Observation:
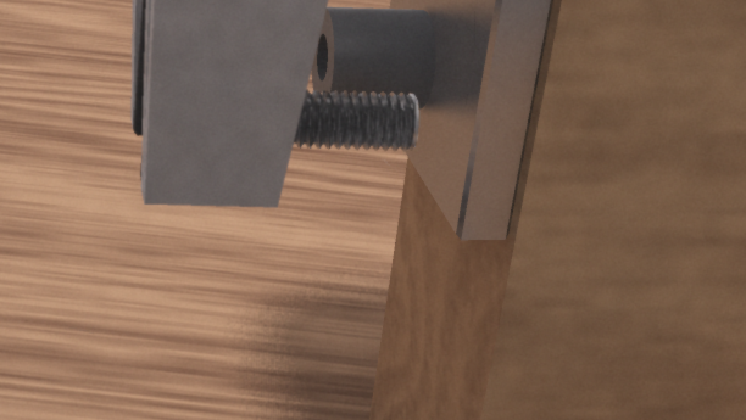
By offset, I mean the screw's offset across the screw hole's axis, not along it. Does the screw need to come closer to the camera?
No.

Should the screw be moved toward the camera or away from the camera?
away from the camera

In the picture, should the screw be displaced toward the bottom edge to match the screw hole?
No

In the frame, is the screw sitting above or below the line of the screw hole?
Below

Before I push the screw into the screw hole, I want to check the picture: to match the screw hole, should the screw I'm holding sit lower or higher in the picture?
higher

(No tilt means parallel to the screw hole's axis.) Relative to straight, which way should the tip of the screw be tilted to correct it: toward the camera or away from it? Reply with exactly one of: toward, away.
away

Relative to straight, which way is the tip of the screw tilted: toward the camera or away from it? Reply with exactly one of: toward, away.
toward

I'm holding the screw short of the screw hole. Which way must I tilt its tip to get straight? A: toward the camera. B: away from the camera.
B
